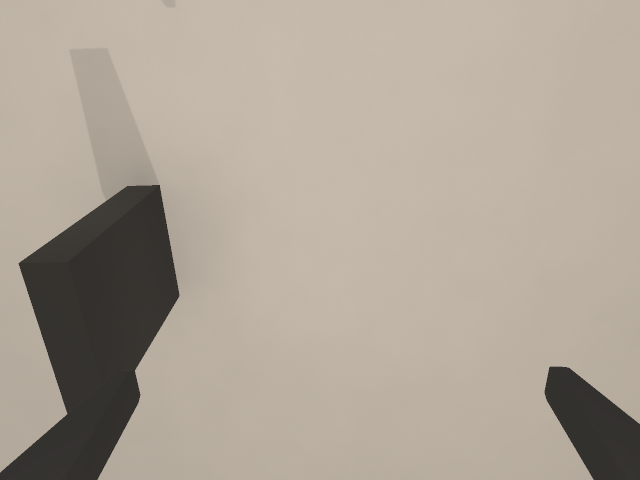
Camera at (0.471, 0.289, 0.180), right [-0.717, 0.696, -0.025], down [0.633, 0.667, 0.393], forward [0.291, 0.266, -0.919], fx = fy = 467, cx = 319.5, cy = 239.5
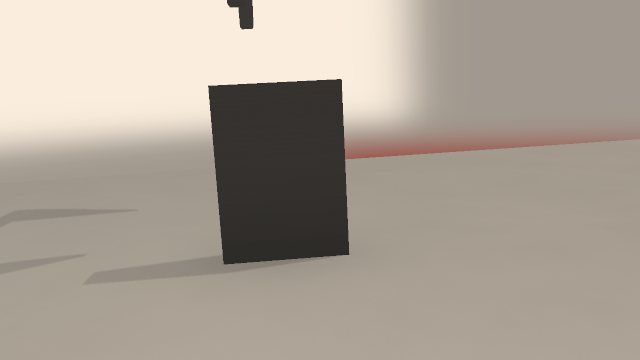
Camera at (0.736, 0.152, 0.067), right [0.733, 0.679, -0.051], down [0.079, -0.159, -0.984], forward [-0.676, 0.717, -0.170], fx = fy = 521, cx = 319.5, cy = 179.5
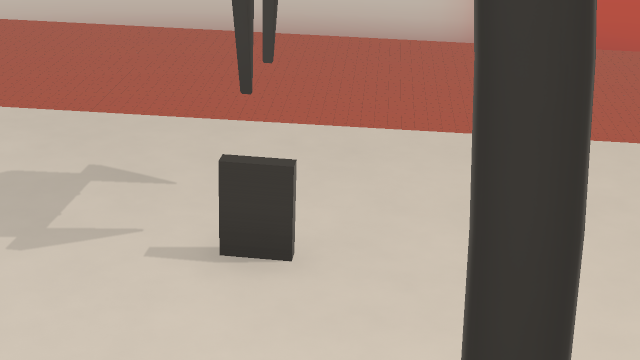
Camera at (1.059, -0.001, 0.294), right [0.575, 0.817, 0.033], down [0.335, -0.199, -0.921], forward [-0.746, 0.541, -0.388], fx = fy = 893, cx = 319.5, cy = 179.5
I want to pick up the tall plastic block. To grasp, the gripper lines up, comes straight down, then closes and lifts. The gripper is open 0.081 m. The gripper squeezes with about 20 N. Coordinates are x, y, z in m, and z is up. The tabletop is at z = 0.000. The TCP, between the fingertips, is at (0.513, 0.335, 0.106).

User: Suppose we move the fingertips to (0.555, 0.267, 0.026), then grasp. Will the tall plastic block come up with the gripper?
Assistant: No

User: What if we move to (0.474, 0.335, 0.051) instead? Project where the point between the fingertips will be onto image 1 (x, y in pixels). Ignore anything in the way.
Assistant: (437, 175)

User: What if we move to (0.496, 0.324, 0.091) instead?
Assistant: (361, 260)
